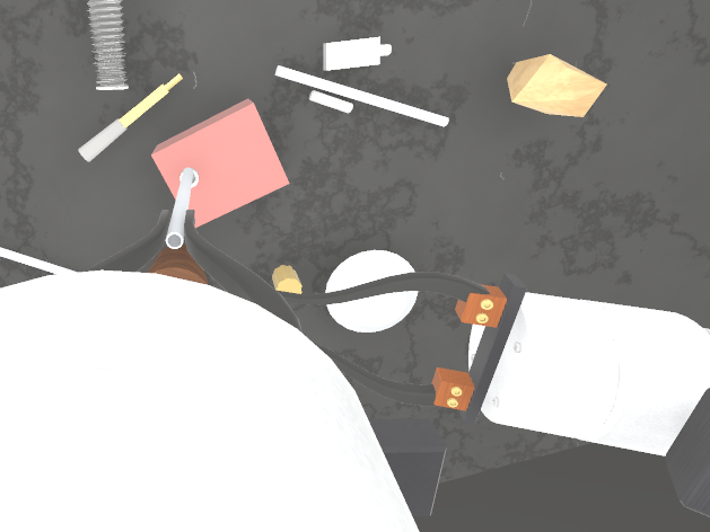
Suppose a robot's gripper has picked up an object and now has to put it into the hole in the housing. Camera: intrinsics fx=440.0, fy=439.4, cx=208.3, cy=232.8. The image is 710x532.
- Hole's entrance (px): (189, 178)
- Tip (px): (188, 172)
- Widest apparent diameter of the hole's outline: 12 px
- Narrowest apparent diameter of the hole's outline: 12 px
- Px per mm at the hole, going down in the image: 1.6
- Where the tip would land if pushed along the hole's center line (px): (188, 172)
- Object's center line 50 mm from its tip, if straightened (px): (184, 195)

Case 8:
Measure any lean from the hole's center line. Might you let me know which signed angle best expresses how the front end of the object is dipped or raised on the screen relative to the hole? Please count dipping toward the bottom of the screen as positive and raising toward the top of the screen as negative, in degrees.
+2°

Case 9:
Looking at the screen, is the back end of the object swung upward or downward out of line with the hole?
upward

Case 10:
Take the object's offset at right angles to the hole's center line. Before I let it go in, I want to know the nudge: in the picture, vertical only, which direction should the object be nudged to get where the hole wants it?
Down

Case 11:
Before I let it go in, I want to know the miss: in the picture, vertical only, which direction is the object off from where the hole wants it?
Up
